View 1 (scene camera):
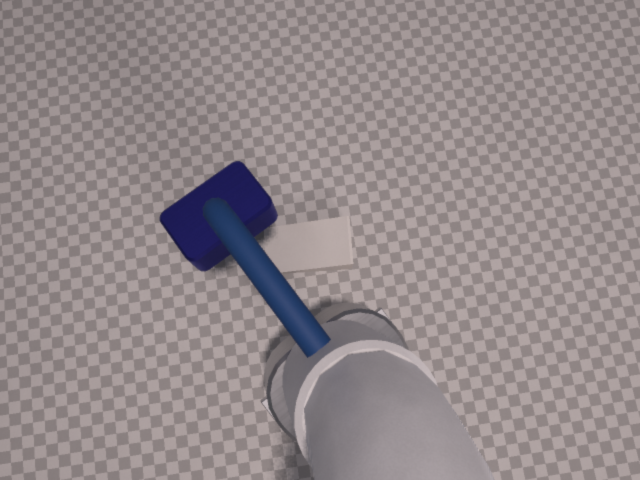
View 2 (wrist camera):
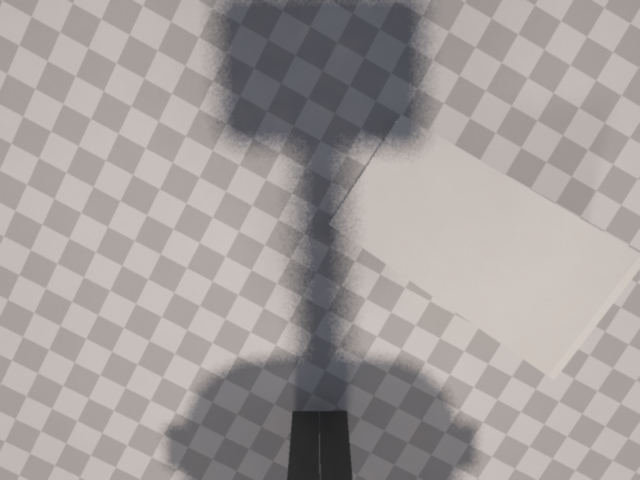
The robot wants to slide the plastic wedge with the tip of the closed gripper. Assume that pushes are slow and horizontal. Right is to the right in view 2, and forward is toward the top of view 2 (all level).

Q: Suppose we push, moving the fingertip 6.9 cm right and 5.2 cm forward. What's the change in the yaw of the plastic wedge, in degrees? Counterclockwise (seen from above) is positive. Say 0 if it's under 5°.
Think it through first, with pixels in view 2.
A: The push goes from (319, 431) to (558, 265).
In view 2, it goes mostly right.
The center of mass is at (492, 254). Projected to the push's height, it's at (487, 252).
The push's line passes below the center of mass.
Pushing right, below the center of mass, turns it counterclockwise.
Answer: 44
